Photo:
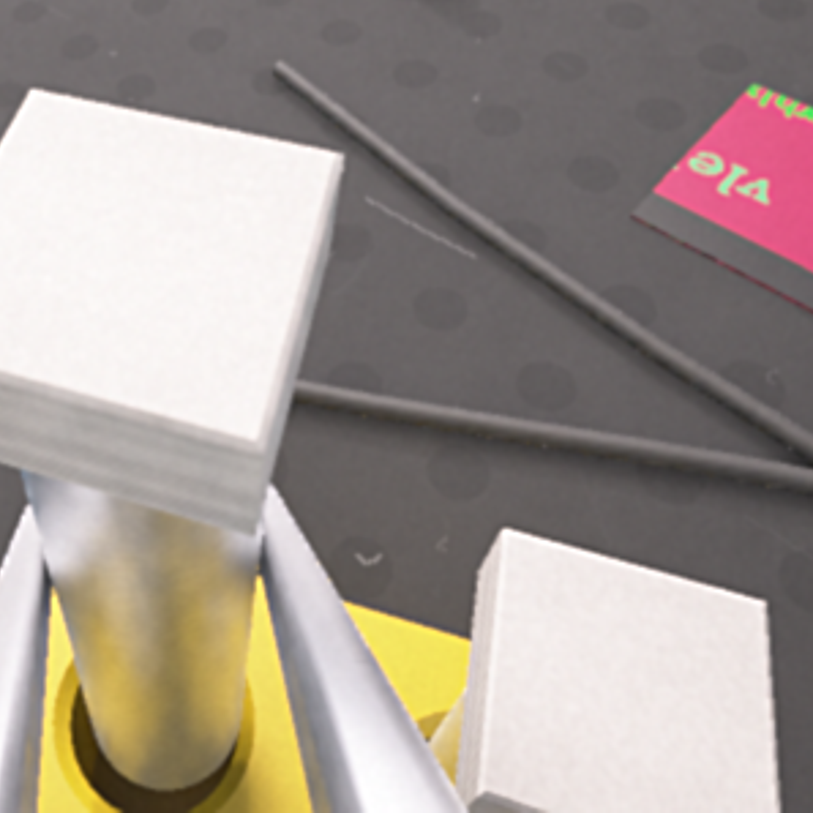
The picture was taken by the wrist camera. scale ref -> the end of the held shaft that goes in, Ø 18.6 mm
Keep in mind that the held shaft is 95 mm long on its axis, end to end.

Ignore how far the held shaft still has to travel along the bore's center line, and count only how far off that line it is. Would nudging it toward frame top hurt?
Yes

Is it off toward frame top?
Yes

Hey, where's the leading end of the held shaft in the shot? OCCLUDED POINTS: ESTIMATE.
[166, 706]

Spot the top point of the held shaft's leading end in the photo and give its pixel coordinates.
[166, 638]

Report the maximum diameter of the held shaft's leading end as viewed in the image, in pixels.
142 px

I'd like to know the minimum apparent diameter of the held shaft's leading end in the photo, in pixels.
128 px

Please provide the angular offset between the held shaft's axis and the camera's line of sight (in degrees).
14.3°

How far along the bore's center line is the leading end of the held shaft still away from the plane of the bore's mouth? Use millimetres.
Hard to tell when looking along the axis: about 0 to 10 mm. A side view would settle it.

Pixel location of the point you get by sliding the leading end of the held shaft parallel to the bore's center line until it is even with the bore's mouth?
[166, 709]

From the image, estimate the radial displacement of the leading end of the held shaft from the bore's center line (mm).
2 mm
